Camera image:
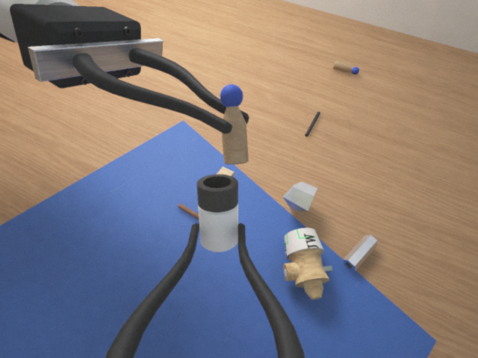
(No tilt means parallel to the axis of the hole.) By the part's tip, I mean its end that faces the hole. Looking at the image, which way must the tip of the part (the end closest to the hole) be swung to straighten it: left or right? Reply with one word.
left
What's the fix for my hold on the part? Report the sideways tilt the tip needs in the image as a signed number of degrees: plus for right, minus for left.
-3.4°
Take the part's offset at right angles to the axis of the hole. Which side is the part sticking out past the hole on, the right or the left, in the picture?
right
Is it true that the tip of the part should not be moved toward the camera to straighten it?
Yes
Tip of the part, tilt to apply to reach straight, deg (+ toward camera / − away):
-11.5°
